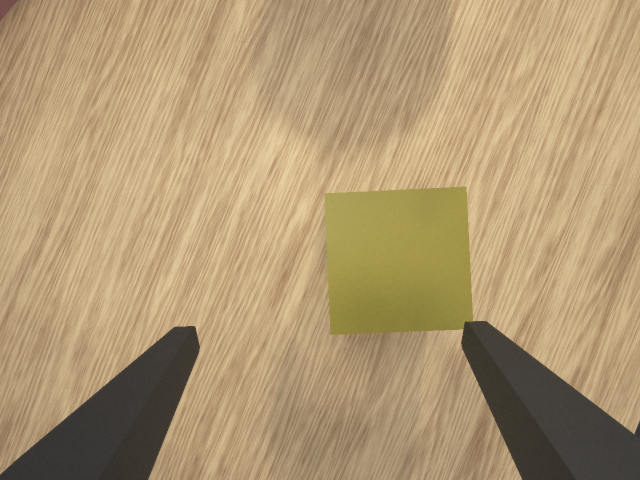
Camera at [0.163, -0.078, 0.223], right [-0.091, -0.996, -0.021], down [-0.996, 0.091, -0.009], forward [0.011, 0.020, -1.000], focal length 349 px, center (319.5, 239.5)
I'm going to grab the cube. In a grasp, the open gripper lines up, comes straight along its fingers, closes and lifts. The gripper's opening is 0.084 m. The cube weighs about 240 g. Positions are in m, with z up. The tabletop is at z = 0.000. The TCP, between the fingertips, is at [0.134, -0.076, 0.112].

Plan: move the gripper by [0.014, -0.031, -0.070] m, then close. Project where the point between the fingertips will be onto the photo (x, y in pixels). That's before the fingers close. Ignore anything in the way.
[385, 267]

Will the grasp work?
Yes

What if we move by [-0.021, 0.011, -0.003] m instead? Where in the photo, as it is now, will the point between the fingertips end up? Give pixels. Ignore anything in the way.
[301, 398]
